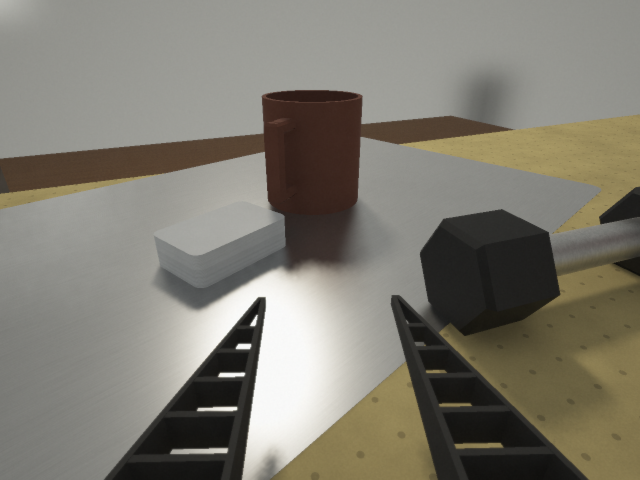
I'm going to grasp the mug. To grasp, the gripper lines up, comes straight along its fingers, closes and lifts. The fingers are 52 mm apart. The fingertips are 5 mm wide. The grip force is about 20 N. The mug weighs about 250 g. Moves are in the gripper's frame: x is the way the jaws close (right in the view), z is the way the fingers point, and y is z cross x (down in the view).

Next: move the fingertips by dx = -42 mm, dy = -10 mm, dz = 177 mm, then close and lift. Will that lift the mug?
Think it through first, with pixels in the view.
Open fingertips: (234, 160) and (299, 160)
Their height above the table: 50 mm
Way in: clear.
The fingers overlap it by 19 mm from their tips.
Width at the pads: 14 mm
Once gripped, the pads press on it head-on.
Weight: about 250 g
Center of mass: (309, 158)
The pads can hold that.
Answer: Yes.
